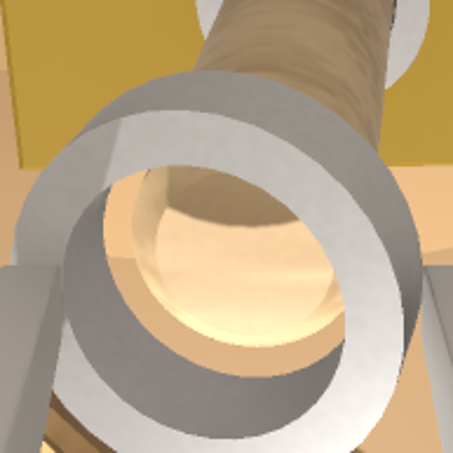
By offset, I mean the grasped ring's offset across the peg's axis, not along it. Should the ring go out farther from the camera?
Yes
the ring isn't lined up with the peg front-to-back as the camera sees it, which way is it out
forward, toward the camera
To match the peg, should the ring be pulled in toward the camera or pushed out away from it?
Pushed out
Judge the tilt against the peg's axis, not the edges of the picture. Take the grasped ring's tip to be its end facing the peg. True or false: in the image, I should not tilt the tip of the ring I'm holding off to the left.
False
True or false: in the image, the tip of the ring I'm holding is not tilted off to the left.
True
